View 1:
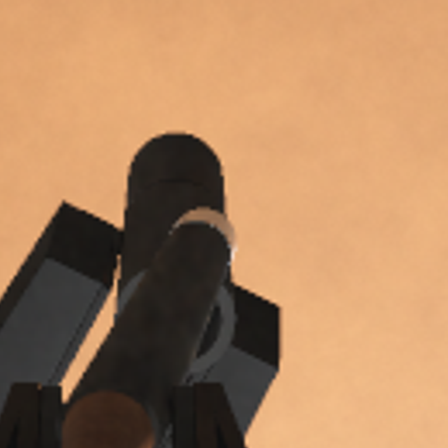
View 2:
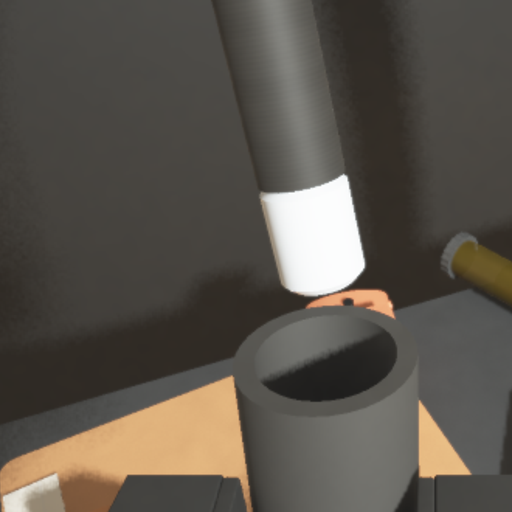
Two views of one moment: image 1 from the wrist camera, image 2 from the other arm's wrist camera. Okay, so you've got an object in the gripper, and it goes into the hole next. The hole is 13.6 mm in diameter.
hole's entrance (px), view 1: [174, 320]
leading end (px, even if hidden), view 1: [203, 240]
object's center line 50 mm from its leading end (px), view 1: [166, 315]
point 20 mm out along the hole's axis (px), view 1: [174, 371]
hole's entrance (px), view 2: [326, 354]
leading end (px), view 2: [324, 279]
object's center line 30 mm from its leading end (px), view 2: [263, 5]
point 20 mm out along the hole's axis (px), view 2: [312, 159]
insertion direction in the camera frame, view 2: [0.00, 0.91, 0.41]
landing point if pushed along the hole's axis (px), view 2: [325, 285]
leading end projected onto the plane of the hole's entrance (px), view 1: [203, 238]
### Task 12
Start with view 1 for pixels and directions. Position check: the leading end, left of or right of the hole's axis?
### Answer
right
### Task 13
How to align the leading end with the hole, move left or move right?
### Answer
left
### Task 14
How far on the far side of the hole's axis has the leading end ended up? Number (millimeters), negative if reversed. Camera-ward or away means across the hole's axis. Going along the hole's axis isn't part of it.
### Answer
-12.2
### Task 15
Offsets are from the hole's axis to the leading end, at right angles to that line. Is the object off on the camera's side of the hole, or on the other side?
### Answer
the camera's side
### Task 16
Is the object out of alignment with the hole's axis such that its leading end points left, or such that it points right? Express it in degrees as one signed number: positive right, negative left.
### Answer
5
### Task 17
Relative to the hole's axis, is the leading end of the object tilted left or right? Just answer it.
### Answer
right
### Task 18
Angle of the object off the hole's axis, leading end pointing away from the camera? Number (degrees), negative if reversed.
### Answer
8
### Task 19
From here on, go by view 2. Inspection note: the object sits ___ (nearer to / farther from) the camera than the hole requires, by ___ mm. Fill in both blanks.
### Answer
Farther from, 13.0 mm
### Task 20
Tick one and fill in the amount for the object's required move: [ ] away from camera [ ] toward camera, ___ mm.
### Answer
Toward camera, 13.0 mm
